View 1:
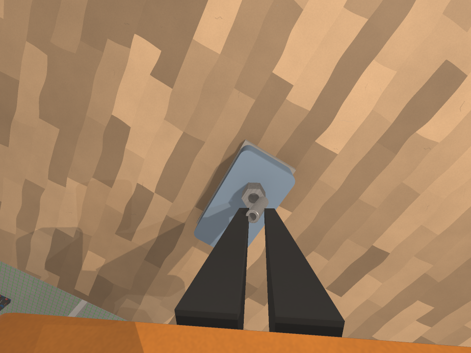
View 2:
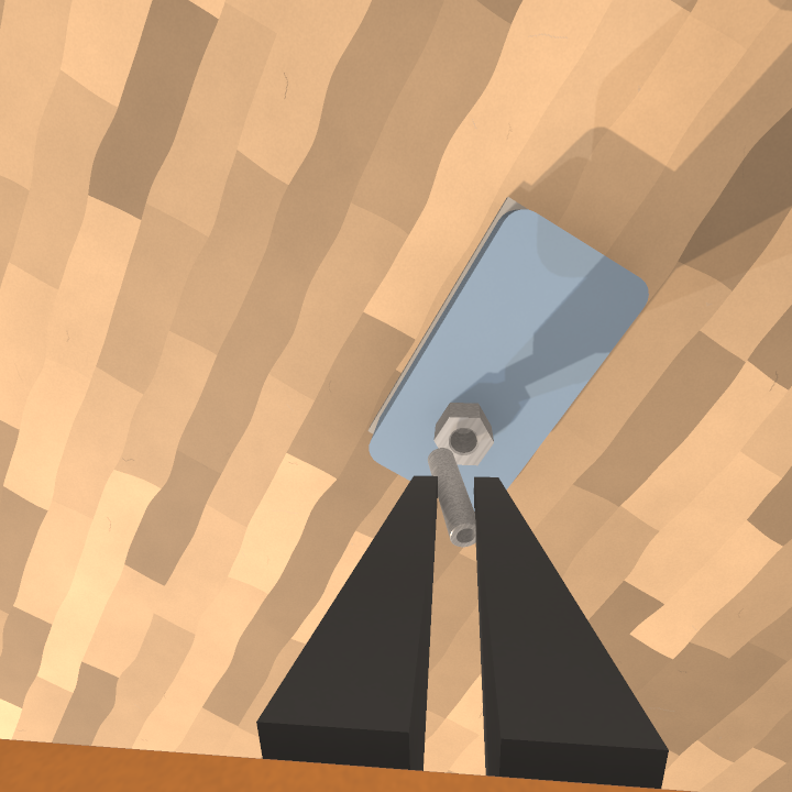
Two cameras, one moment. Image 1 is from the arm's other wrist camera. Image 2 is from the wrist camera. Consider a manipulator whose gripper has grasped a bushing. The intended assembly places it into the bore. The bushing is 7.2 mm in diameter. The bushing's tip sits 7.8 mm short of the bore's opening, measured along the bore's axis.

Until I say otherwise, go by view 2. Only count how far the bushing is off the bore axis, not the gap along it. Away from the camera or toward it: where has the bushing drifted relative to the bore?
Away from it
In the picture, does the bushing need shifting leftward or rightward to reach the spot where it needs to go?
It needs shifting rightward.
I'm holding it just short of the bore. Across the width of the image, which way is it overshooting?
To the left.
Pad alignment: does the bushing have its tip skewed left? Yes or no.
yes
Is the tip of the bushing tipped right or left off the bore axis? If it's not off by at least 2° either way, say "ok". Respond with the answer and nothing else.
left
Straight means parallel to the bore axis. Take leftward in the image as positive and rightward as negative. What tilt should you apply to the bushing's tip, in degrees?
-13°
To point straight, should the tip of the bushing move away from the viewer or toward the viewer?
away
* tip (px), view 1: (263, 201)
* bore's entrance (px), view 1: (253, 198)
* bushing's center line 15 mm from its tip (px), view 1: (258, 208)
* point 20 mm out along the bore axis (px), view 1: (253, 213)
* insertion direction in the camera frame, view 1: [0.10, -0.34, 0.94]
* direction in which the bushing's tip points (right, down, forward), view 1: [0.31, -0.16, 0.94]
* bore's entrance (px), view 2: (463, 441)
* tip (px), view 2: (440, 458)
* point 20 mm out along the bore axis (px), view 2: (464, 475)
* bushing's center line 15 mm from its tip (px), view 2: (452, 494)
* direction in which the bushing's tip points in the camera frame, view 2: [-0.13, -0.49, 0.86]
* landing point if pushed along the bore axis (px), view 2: (441, 446)
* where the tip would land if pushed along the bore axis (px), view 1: (262, 196)
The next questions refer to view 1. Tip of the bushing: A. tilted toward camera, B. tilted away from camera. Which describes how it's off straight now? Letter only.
B
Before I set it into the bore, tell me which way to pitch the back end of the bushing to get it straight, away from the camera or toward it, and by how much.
Away from the camera by 10°
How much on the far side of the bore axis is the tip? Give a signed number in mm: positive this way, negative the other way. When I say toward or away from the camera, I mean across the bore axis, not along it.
-1.6
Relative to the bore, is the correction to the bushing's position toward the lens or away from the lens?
Away from the lens
